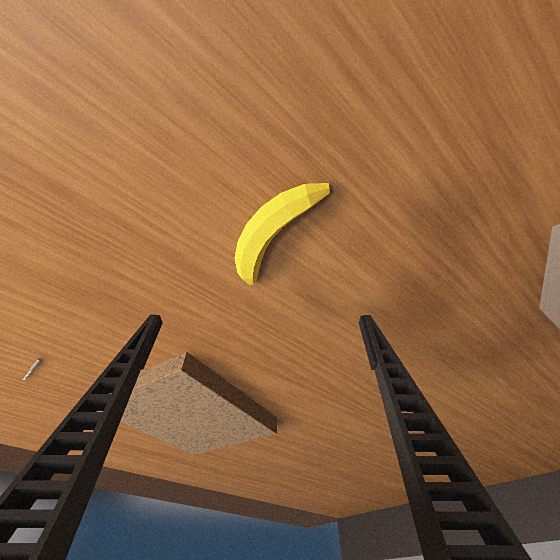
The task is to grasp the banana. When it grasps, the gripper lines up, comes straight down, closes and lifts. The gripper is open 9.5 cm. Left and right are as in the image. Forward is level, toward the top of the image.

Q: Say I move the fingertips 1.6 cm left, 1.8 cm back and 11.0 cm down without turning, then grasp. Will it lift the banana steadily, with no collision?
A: No.

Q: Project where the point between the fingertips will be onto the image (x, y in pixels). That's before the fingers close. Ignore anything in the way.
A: (249, 231)

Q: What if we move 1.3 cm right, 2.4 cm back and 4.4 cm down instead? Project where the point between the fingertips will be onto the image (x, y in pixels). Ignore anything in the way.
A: (285, 292)

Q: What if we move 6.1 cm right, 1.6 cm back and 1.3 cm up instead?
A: (388, 362)
